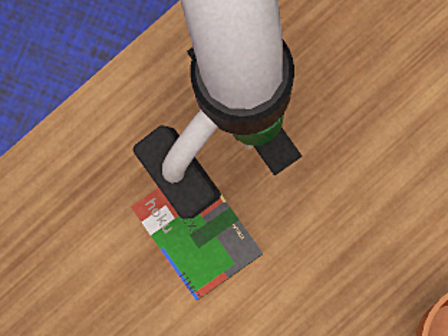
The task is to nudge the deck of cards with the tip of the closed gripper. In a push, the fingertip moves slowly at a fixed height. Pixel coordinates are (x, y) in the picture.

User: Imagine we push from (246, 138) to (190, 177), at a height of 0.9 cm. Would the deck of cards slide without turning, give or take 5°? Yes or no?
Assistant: No
